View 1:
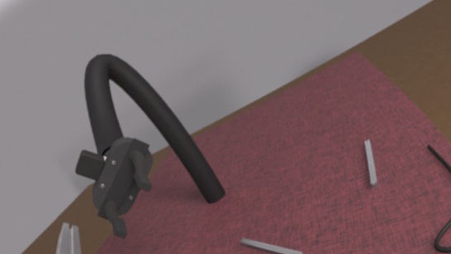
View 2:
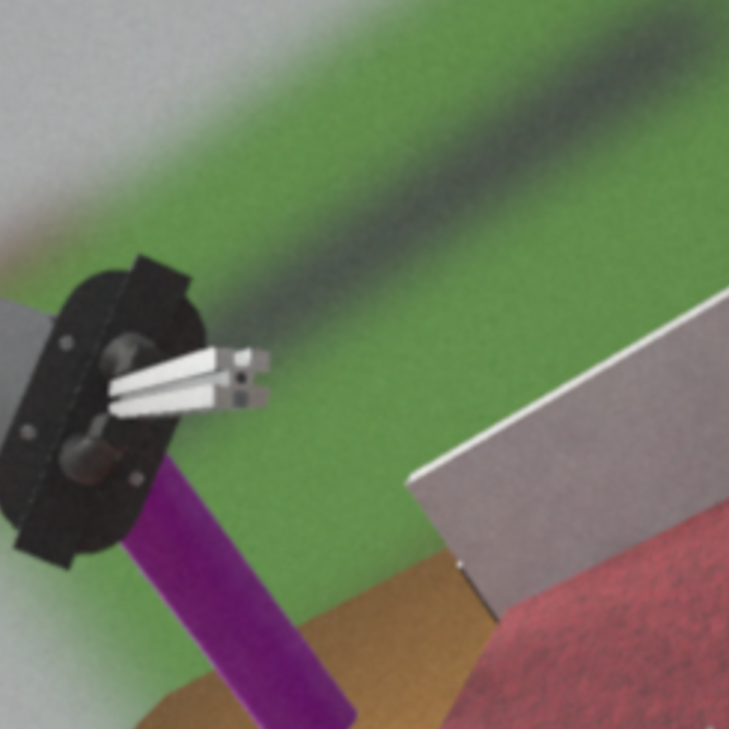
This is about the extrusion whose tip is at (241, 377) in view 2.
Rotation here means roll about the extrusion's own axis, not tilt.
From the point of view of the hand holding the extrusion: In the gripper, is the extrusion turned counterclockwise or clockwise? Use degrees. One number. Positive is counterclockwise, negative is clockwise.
-22
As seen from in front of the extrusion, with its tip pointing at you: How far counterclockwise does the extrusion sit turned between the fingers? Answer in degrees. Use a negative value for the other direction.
22
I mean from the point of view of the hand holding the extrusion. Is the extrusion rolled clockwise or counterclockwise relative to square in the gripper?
Clockwise
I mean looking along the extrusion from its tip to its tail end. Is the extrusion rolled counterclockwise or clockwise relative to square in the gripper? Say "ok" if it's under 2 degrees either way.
Counterclockwise
